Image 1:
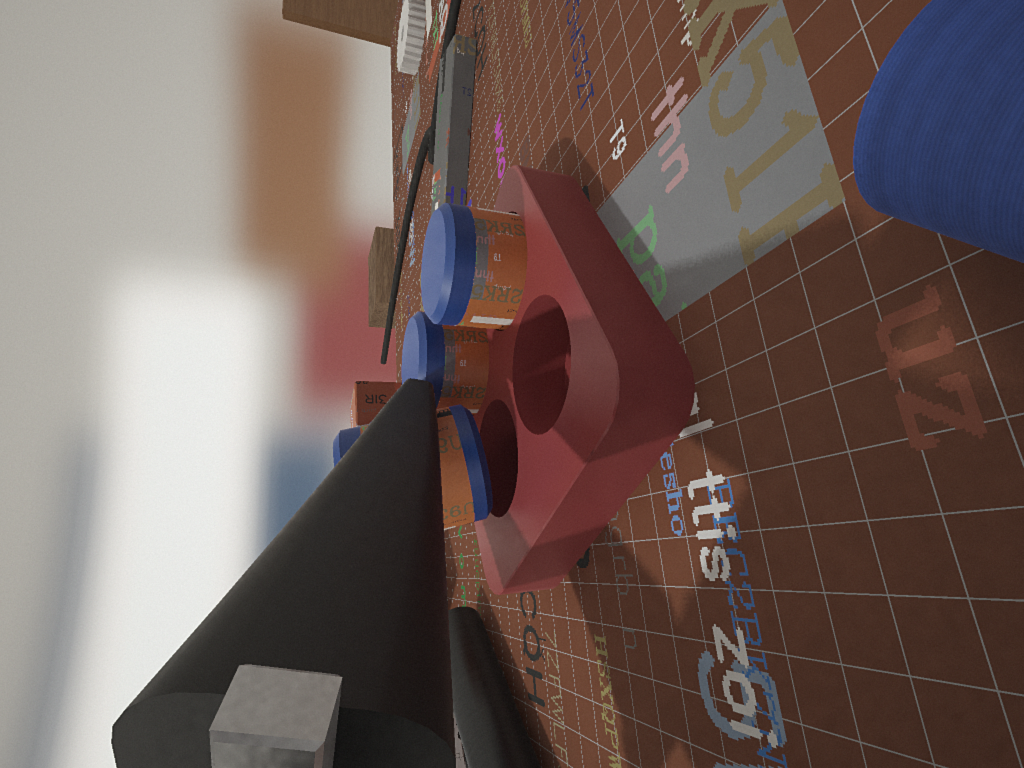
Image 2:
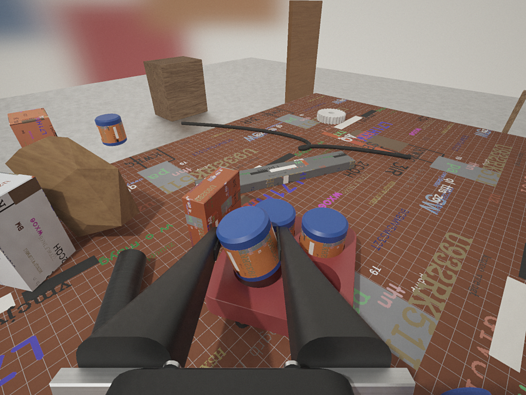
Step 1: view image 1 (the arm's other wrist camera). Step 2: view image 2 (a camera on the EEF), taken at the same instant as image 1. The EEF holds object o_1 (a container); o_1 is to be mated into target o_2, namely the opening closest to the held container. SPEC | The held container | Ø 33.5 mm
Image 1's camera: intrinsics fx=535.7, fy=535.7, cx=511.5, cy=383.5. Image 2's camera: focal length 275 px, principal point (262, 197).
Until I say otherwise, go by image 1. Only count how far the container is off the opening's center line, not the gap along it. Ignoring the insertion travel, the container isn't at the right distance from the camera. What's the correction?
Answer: Move it farther from the camera.
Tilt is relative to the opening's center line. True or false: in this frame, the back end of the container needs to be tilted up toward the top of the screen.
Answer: True
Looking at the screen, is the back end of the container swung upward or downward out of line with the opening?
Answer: downward
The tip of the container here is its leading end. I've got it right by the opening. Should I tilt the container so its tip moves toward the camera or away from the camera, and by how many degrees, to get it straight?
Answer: Tip away from the camera, 11°
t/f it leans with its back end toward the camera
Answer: false
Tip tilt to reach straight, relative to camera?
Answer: 11° away from the camera.
